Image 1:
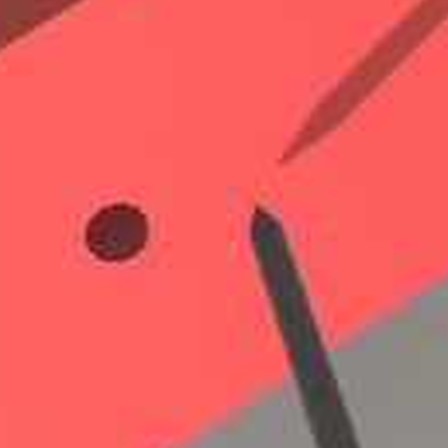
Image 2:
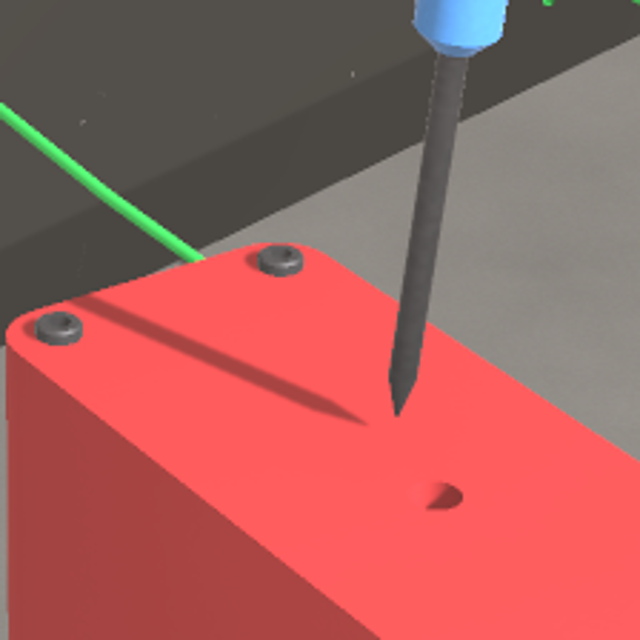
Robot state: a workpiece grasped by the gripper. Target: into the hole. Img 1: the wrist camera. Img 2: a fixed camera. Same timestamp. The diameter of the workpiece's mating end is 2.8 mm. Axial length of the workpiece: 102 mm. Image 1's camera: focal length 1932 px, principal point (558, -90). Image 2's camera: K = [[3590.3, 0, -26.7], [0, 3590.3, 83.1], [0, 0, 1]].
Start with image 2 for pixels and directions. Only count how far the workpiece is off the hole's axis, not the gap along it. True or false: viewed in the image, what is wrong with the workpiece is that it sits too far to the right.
False
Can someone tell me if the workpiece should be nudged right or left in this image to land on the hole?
It should be nudged right.
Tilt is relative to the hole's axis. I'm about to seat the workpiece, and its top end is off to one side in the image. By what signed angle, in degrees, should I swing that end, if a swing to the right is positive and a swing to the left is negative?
-5°
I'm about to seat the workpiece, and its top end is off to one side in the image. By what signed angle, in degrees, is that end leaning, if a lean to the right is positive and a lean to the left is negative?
5°
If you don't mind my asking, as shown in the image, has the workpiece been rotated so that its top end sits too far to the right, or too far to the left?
Its top end sits 5° too far to the right.
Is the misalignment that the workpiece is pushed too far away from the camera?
Yes
